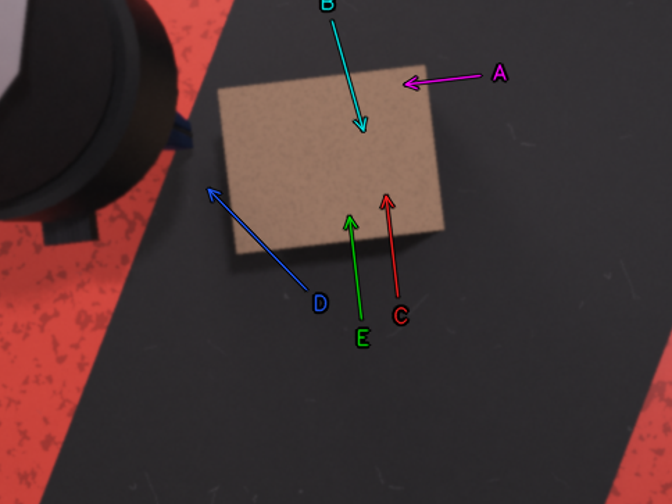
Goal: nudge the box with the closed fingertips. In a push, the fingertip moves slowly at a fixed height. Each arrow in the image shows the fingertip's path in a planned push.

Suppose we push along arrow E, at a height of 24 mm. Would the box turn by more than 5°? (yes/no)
no
